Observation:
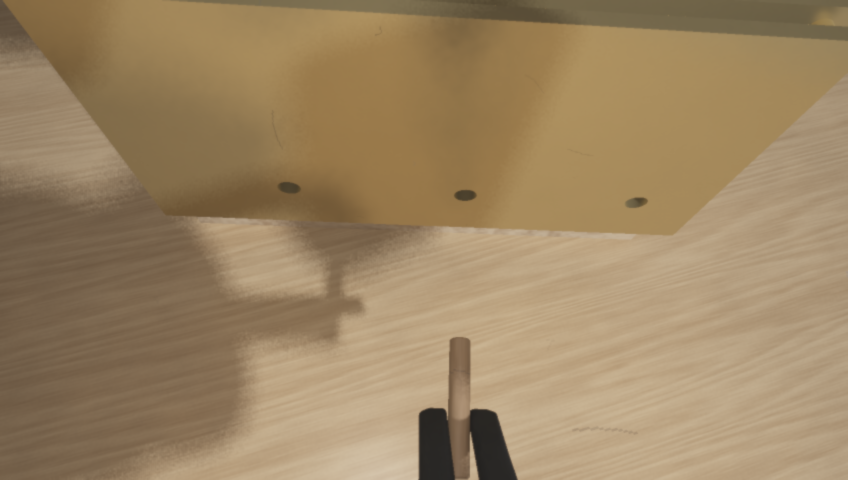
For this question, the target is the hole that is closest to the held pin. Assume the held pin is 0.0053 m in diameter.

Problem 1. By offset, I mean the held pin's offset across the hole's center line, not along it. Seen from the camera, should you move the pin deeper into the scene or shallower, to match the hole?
Deeper

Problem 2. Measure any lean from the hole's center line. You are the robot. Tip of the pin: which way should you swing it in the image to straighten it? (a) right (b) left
b

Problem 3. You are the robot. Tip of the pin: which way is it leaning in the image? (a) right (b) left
a

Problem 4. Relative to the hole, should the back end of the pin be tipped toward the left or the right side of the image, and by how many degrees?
Toward the right side, 2 degrees

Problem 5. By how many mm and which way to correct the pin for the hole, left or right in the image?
2.1 mm right
